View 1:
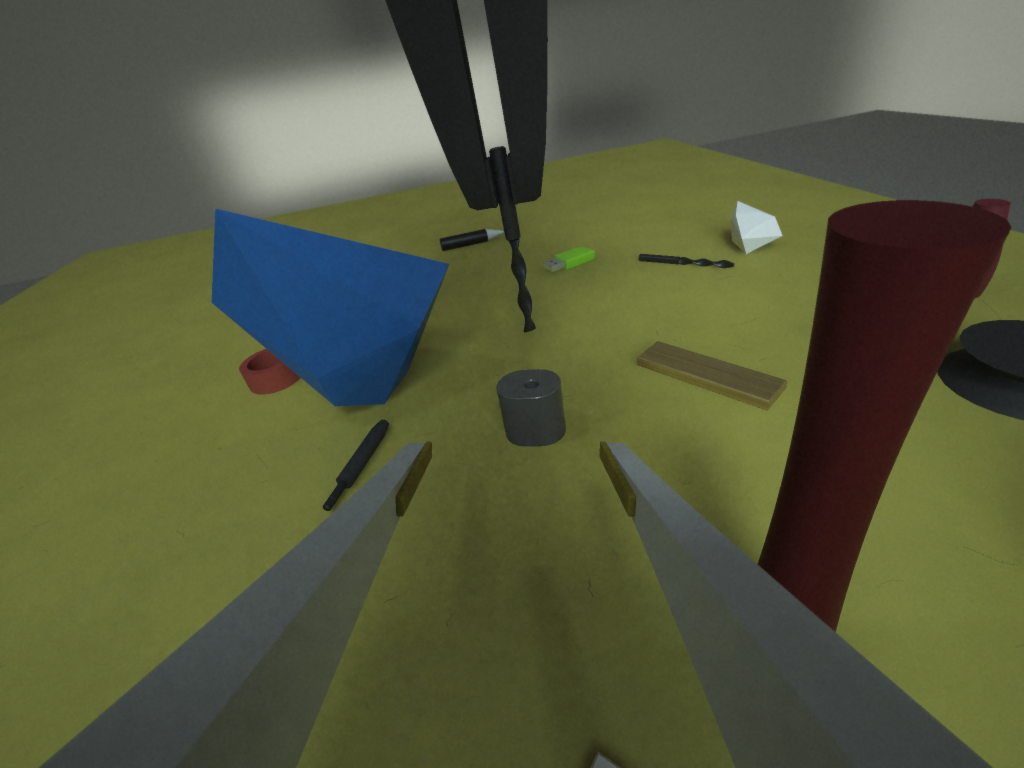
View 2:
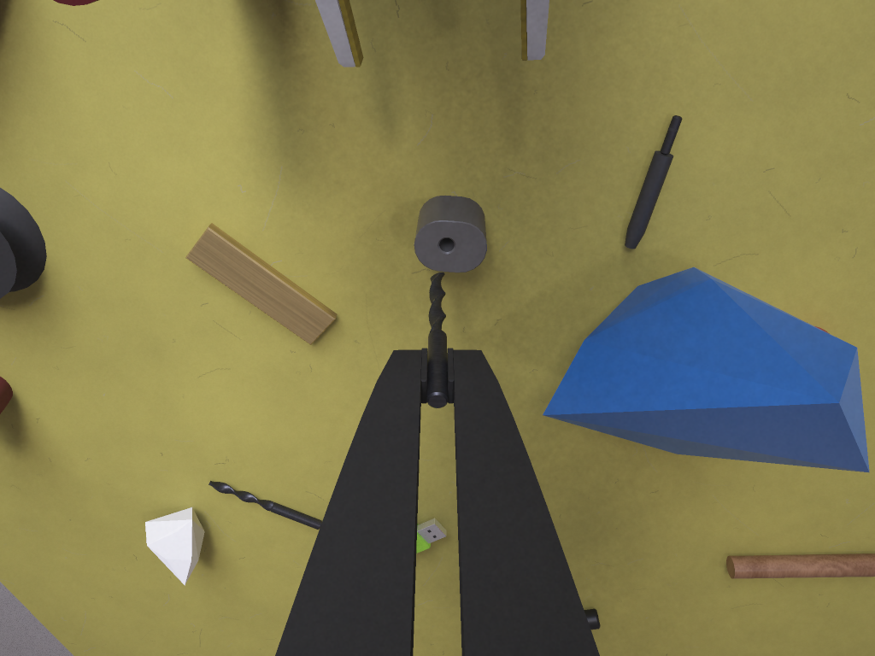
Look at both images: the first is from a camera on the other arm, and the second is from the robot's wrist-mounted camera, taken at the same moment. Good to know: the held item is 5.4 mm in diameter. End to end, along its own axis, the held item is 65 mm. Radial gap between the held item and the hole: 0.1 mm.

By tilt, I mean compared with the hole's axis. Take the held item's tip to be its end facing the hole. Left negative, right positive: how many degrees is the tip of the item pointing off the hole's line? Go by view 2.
-2.1°

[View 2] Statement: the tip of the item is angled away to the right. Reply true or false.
false

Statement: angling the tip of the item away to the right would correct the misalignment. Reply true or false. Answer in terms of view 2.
true

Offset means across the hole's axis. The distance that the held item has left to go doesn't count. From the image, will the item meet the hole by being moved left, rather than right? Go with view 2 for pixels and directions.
No

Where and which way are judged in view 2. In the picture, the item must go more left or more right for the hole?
More right
